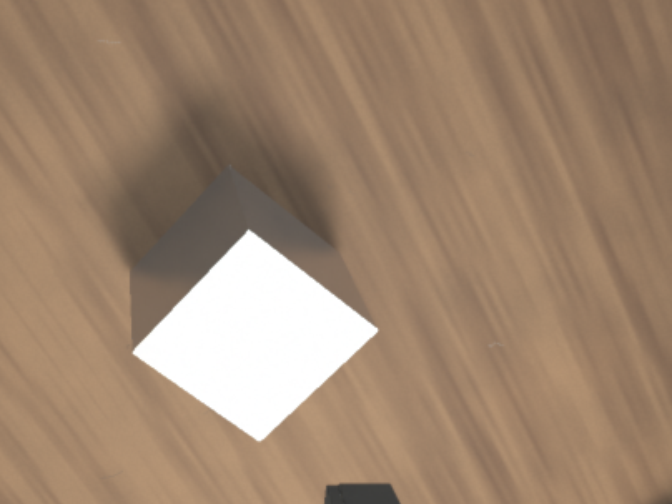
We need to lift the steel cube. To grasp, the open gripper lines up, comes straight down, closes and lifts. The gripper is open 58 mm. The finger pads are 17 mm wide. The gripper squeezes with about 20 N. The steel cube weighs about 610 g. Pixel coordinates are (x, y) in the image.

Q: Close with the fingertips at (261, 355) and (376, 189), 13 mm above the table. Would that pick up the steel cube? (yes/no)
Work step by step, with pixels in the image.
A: Way in: a finger hits the steel cube at (280, 421).
Answer: no
